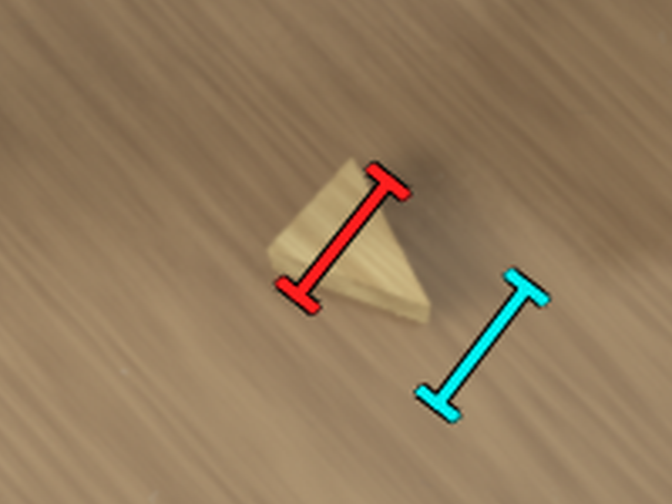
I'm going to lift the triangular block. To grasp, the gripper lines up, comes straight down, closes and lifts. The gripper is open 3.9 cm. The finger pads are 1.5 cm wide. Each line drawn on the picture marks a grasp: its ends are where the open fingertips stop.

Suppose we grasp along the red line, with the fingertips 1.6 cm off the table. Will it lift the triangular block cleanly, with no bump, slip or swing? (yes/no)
yes
